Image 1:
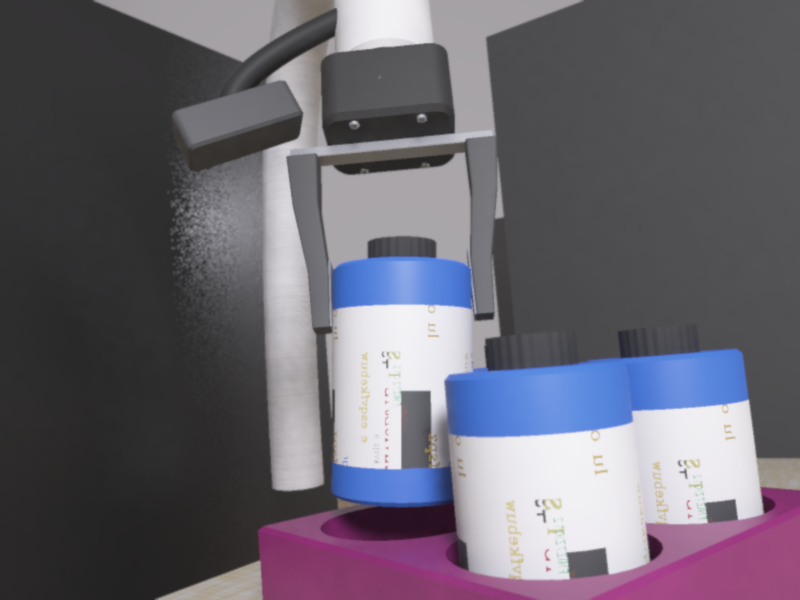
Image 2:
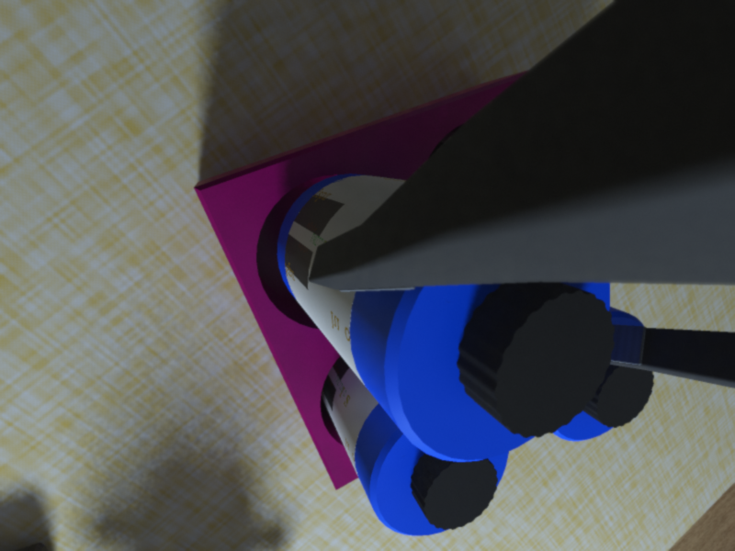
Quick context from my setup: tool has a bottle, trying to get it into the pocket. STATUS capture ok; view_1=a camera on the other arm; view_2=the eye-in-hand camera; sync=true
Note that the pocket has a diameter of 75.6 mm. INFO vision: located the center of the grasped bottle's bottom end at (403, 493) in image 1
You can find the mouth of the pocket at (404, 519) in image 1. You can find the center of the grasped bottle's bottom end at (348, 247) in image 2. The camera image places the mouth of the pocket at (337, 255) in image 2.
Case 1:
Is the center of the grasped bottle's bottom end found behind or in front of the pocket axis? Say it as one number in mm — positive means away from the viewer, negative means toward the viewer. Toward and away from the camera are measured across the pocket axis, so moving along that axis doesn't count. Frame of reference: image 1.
6
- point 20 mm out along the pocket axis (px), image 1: (400, 474)
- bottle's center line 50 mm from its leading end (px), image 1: (402, 384)
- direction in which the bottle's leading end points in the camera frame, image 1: [0.01, 0.99, -0.10]
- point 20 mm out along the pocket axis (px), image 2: (350, 265)
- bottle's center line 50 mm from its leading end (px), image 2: (401, 277)
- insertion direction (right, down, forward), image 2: [-0.34, -0.25, 0.91]
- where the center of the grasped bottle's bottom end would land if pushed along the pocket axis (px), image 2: (342, 243)
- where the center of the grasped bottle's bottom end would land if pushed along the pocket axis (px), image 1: (405, 516)
